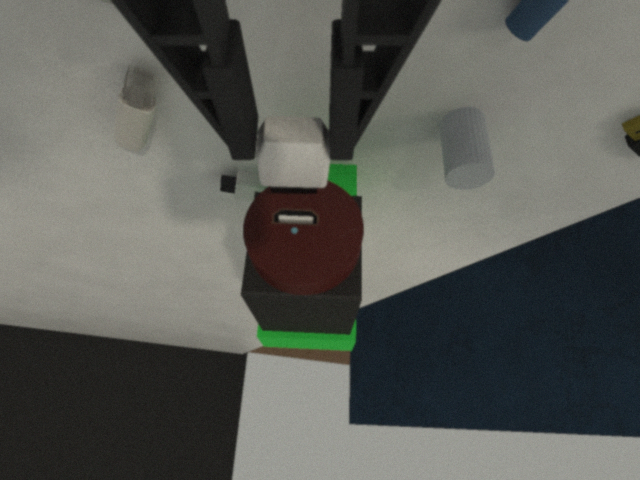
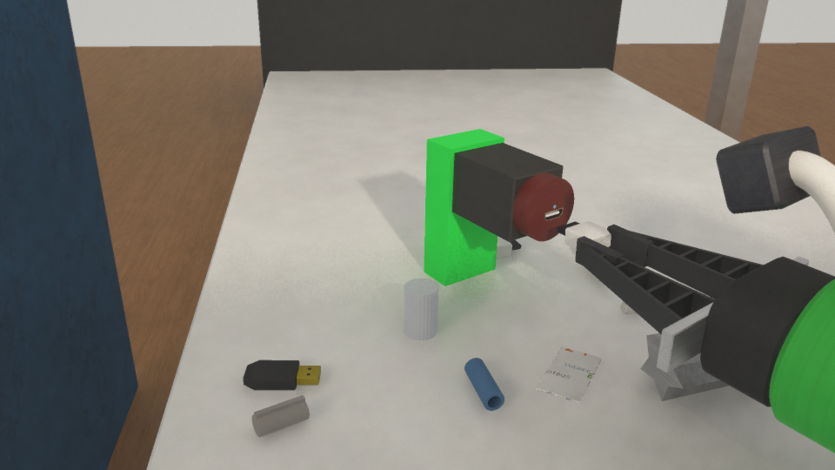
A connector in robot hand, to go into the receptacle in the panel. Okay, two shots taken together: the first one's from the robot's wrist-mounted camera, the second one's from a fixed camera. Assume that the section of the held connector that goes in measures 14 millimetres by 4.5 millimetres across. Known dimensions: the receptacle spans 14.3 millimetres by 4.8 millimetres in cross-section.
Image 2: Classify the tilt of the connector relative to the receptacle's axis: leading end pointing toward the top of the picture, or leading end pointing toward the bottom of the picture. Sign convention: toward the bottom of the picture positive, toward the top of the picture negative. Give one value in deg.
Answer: 1.3

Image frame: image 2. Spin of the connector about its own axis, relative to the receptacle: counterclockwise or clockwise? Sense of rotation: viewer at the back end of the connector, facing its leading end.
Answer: counterclockwise

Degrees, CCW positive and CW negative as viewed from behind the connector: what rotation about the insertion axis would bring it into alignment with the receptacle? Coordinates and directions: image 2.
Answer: -2.7°

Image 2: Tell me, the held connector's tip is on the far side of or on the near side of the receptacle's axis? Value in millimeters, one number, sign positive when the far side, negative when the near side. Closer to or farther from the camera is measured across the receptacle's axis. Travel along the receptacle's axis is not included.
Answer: 2

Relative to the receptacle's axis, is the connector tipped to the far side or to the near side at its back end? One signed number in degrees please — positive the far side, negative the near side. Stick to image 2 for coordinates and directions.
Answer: -4.7

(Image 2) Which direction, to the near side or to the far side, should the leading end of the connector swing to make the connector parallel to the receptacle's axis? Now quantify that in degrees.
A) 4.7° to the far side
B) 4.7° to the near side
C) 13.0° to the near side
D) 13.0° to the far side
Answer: B
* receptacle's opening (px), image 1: (295, 216)
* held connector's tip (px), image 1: (294, 187)
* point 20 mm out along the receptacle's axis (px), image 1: (291, 182)
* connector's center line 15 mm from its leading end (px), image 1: (293, 160)
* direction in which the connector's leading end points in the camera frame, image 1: [-0.06, 0.37, 0.93]
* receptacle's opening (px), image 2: (553, 214)
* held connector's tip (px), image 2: (565, 227)
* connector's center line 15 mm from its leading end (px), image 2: (584, 235)
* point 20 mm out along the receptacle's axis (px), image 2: (578, 226)
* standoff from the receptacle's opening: 10 mm
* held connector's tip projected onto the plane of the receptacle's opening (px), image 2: (553, 221)
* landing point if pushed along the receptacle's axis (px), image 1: (296, 204)

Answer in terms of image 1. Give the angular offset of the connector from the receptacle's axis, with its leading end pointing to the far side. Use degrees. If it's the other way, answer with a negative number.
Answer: 4.0

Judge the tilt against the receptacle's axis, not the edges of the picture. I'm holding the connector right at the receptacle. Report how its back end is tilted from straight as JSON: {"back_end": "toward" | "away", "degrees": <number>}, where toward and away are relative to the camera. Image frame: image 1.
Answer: {"back_end": "toward", "degrees": 4.0}

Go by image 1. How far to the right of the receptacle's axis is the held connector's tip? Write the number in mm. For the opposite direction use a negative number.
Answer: 1
